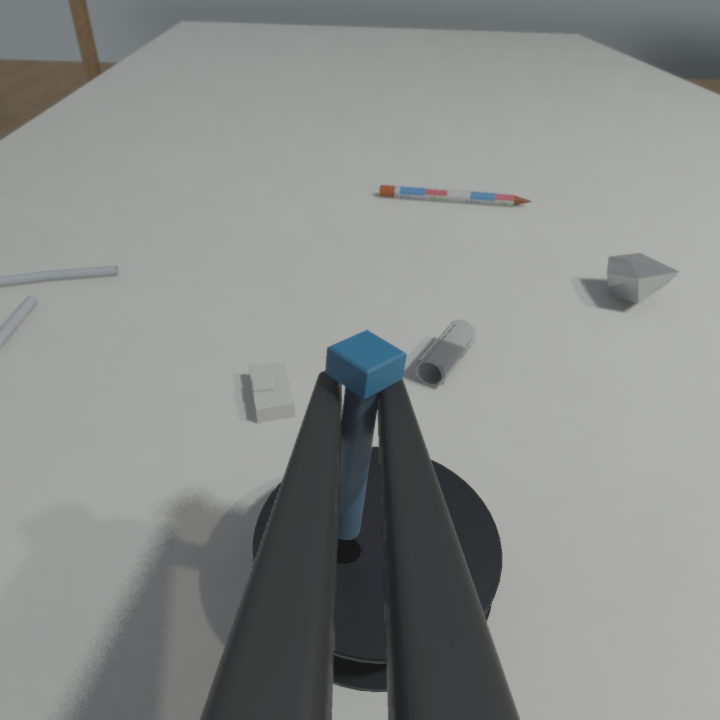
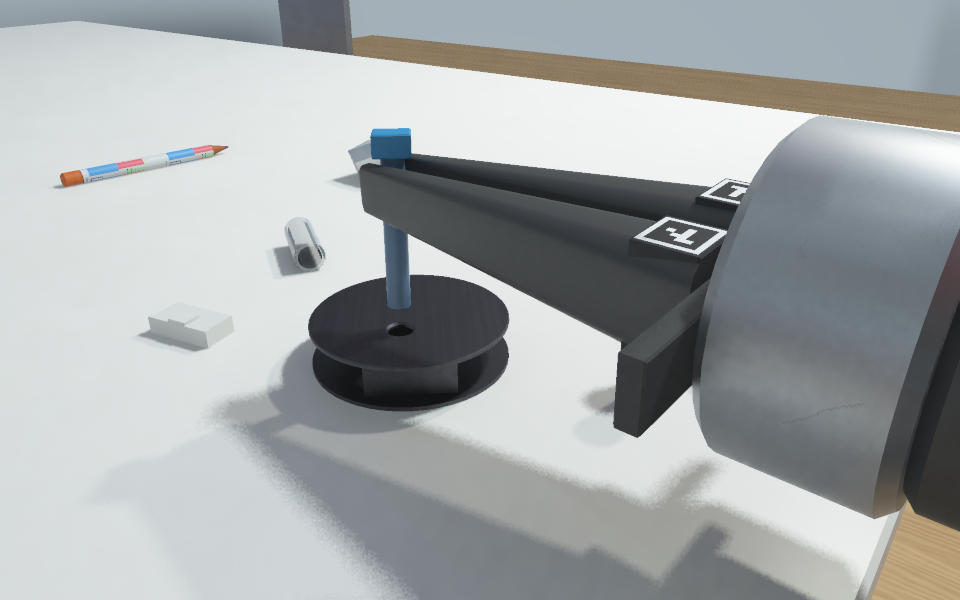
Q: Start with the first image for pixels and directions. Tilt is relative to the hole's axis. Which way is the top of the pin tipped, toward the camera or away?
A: away
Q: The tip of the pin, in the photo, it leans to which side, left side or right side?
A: left
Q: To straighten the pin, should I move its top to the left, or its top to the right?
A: Top to the left
